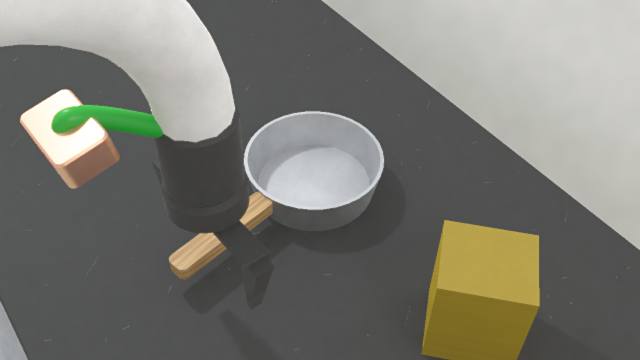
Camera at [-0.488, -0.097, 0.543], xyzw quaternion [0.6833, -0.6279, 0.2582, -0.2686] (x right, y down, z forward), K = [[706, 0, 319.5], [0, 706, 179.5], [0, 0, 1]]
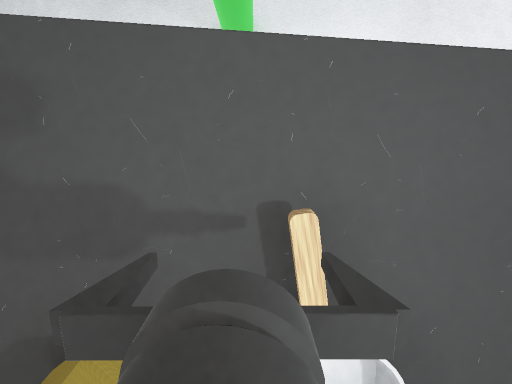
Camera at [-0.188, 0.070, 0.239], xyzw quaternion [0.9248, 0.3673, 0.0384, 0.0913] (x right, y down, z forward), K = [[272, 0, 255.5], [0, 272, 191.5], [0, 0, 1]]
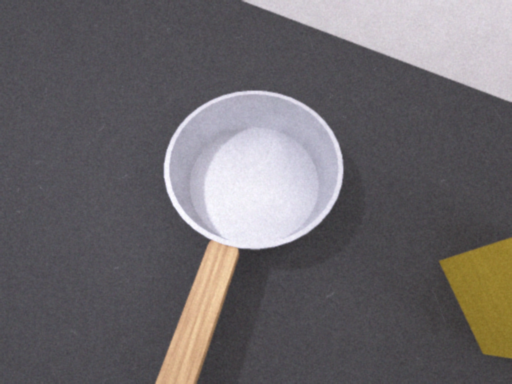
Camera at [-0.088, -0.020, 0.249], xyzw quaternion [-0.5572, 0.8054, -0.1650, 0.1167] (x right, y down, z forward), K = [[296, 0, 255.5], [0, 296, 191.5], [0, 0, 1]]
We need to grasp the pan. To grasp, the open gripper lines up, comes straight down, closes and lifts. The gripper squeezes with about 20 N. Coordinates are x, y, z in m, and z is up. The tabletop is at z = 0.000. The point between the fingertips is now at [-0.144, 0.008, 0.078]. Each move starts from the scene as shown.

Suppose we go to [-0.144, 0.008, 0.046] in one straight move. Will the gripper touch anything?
No.

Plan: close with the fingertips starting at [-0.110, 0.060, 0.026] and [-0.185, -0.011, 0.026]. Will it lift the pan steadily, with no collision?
No.

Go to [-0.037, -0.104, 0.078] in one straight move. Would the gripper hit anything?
No.
